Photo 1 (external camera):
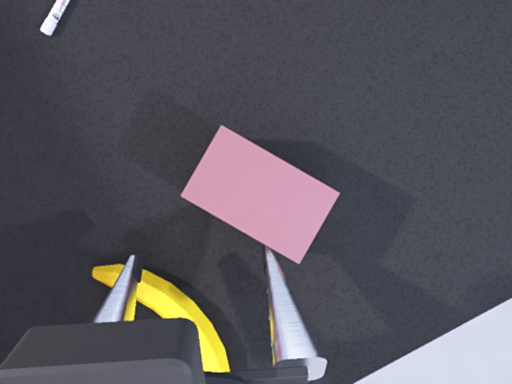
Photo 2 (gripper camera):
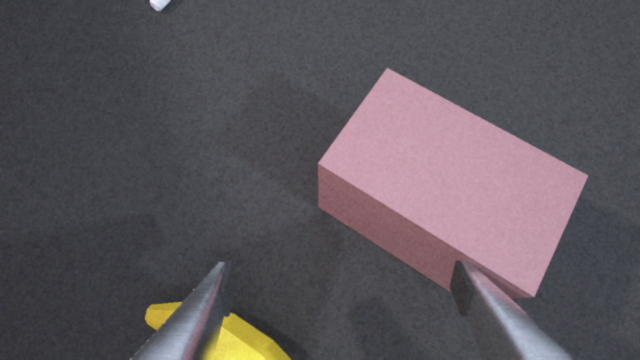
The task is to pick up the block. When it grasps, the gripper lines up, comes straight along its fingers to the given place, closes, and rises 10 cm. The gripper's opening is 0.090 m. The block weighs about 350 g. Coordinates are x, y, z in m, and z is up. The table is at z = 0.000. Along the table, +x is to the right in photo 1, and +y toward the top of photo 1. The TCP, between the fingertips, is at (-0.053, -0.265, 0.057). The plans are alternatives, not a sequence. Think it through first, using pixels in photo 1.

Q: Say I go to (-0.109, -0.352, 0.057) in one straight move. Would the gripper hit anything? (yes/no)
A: Path of the gripper's tip: (201, 255) to (125, 372)
Height above the table: 0.057 m to 0.057 m
Nothing is in the way.
Answer: no

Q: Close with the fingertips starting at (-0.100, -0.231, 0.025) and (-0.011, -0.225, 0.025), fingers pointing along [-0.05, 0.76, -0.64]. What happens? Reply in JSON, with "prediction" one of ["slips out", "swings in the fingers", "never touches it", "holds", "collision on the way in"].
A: Open fingertips: (148, 207) and (258, 200)
Their height above the table: 0.025 m
Way in: a finger hits the block at (269, 245).
Answer: {"prediction": "collision on the way in"}
